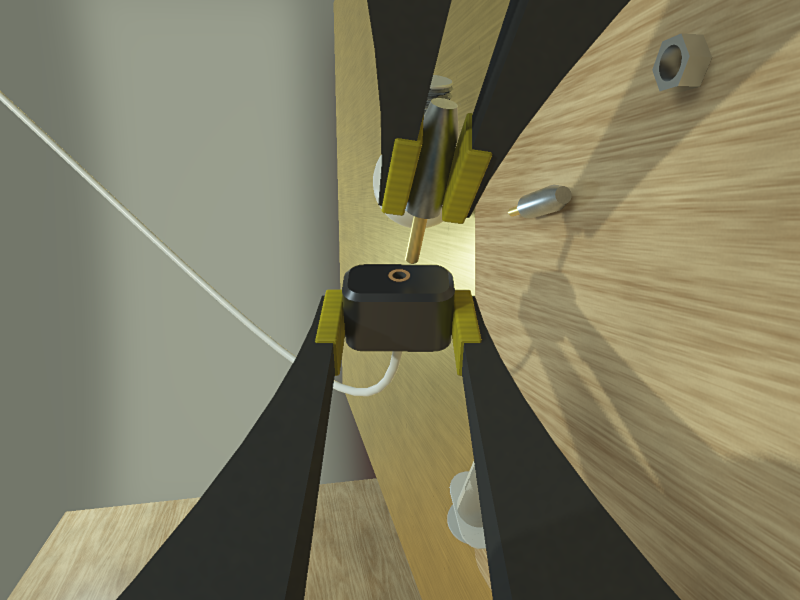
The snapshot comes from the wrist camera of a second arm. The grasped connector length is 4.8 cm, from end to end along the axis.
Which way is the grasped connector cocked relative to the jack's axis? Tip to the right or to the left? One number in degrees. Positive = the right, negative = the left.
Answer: -9
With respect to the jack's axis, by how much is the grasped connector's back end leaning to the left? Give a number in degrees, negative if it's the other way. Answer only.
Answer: -9
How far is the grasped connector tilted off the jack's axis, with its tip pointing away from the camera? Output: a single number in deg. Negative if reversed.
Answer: 3
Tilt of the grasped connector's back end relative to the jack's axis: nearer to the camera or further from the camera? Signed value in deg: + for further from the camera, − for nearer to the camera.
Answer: -3
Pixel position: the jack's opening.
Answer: (399, 275)
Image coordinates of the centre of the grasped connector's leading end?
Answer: (411, 261)
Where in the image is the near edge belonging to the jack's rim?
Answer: (399, 279)
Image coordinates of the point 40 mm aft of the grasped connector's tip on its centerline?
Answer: (438, 134)
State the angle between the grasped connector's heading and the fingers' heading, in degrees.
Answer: 23°
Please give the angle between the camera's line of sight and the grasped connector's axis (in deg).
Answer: 55°
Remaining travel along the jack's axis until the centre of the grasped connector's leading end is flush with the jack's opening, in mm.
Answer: 4.9 mm
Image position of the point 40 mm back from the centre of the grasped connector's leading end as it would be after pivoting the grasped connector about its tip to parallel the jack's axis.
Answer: (413, 129)
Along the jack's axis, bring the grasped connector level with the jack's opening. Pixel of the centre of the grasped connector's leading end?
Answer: (411, 274)
